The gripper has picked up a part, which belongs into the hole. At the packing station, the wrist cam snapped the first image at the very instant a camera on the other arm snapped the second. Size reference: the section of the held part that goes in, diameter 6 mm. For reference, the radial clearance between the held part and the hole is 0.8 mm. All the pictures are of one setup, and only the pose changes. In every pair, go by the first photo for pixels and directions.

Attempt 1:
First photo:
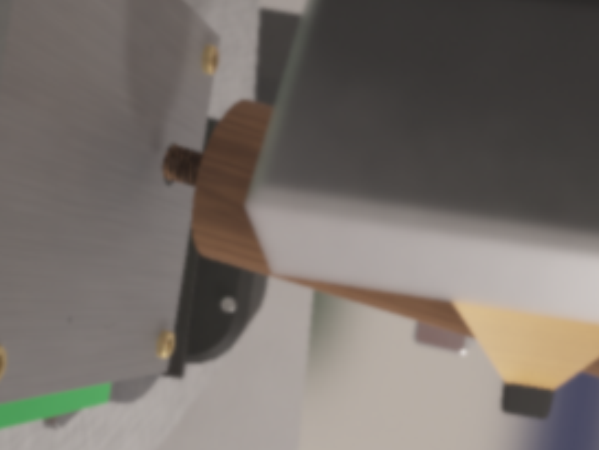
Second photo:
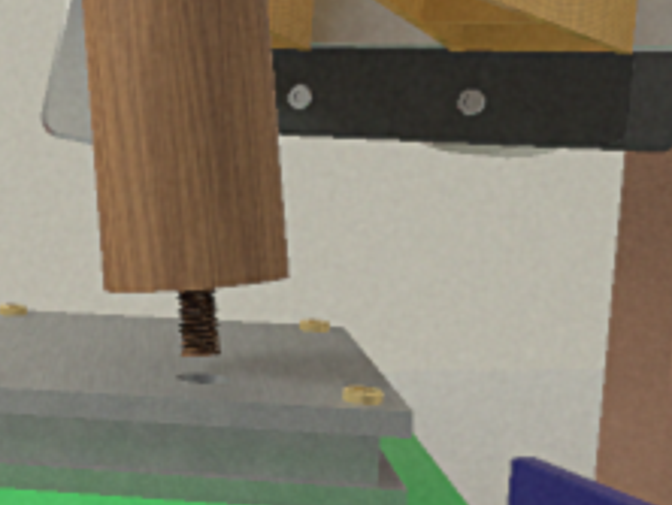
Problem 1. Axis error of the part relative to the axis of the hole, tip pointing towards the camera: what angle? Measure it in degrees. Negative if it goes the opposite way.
-4

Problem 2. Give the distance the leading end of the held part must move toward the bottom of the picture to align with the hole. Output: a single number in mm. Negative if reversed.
0.4
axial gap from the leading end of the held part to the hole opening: 2.2 mm

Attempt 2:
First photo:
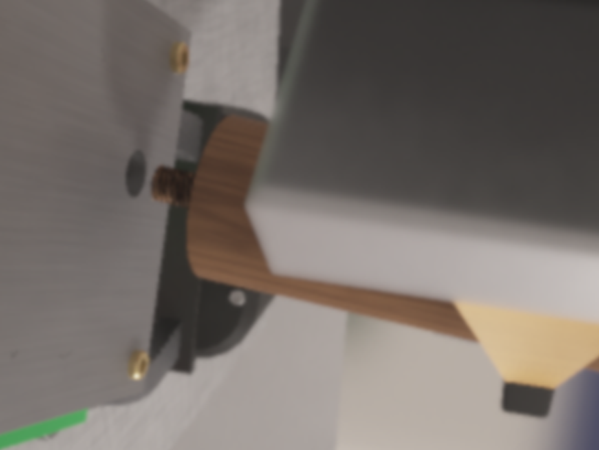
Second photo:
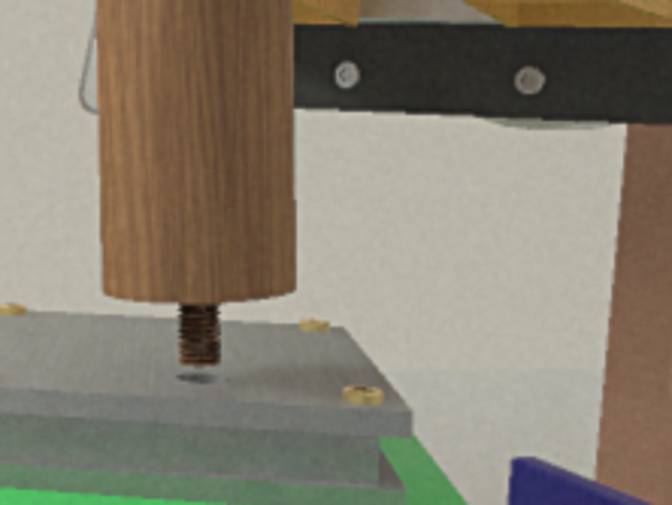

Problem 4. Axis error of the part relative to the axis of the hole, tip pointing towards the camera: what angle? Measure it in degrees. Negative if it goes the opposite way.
1

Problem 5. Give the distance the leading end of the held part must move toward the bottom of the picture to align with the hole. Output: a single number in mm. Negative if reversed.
-0.8
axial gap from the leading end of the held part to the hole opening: 2.6 mm

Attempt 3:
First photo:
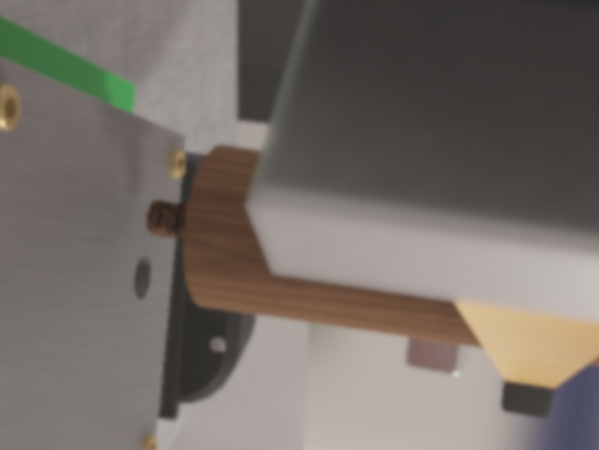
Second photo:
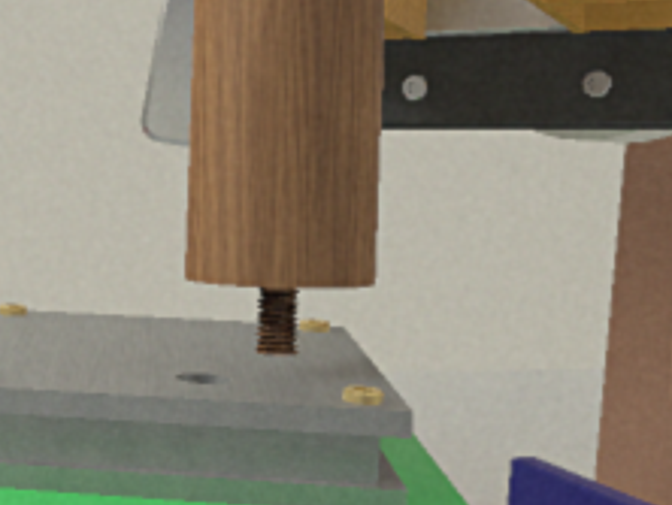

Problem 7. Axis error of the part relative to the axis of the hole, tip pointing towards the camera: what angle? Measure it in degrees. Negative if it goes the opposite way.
-3

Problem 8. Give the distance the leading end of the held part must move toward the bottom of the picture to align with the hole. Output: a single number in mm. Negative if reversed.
10.0
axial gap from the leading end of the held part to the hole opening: 3.1 mm
